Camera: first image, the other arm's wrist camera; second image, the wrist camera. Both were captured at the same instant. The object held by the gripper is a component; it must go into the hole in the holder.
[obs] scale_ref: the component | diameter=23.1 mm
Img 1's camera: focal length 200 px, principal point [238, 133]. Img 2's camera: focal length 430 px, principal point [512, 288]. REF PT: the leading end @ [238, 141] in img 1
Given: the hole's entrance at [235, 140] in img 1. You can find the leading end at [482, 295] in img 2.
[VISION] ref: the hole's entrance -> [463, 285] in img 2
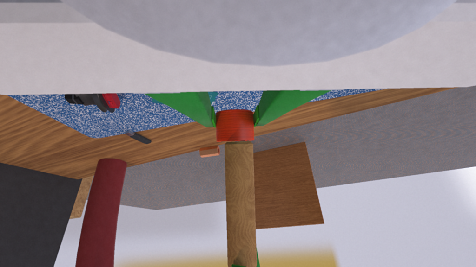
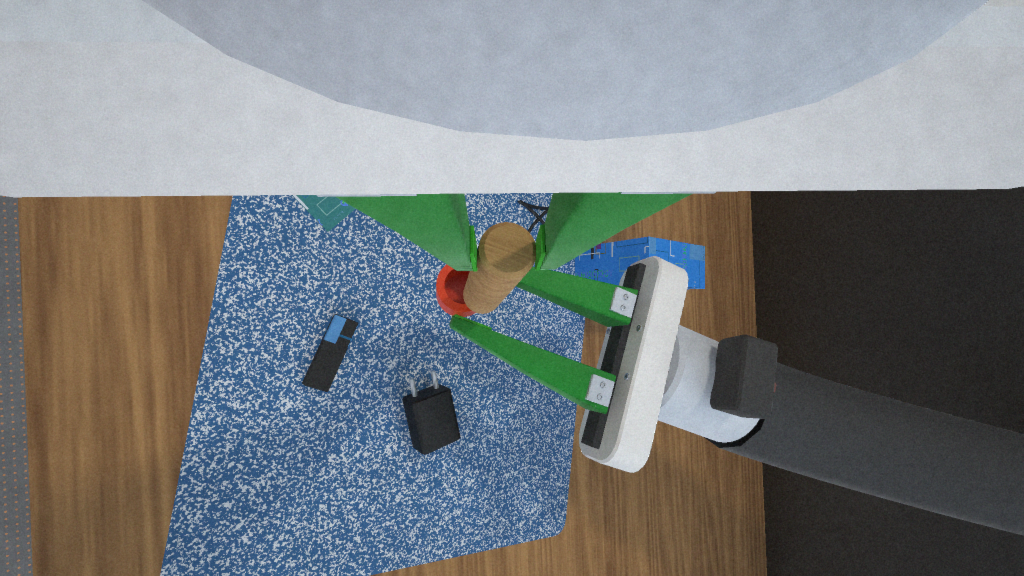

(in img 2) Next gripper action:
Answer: Shift the component 11.1 mm left and 6.2 mm up in the image. Then guide it straight in.
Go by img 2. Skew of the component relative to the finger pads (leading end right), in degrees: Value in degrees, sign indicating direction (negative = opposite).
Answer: -8.0
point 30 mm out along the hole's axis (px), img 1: [236, 175]
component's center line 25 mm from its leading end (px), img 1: [239, 172]
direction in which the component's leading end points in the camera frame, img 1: [-0.03, -1.00, 0.05]
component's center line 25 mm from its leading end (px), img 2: [486, 287]
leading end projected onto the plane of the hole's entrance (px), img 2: [481, 295]
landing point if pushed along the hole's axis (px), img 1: [238, 140]
